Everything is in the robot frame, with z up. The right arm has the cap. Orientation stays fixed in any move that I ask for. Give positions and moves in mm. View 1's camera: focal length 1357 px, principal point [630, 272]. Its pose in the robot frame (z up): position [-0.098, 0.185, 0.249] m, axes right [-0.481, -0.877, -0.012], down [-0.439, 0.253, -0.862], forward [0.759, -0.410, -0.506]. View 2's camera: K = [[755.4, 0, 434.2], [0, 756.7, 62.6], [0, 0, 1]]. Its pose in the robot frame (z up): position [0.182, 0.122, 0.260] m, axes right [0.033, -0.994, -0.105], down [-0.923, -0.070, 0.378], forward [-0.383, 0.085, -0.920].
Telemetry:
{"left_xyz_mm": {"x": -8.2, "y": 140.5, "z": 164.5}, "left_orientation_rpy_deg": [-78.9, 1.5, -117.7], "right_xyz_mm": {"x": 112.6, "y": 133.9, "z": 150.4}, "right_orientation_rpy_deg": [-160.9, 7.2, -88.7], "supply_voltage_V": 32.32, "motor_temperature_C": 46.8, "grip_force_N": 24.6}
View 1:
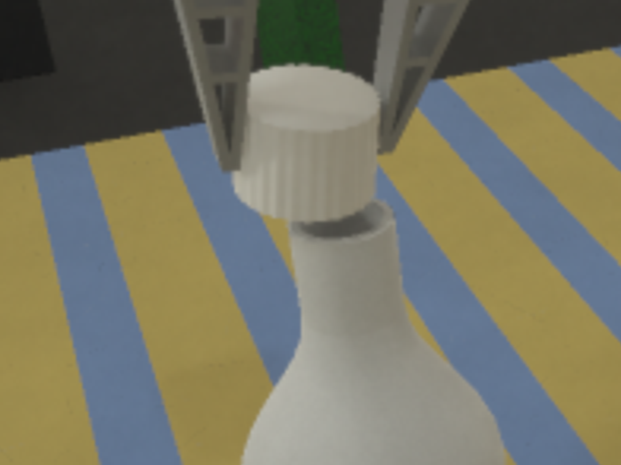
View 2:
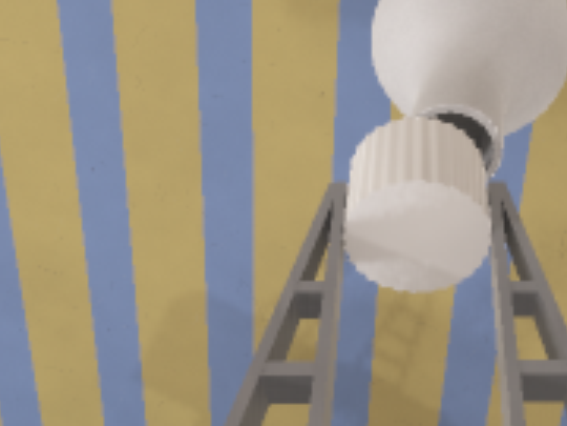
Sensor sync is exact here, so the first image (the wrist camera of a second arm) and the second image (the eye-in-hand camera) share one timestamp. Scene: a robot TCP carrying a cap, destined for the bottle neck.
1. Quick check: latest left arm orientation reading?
[-78.9, 1.5, -117.7]
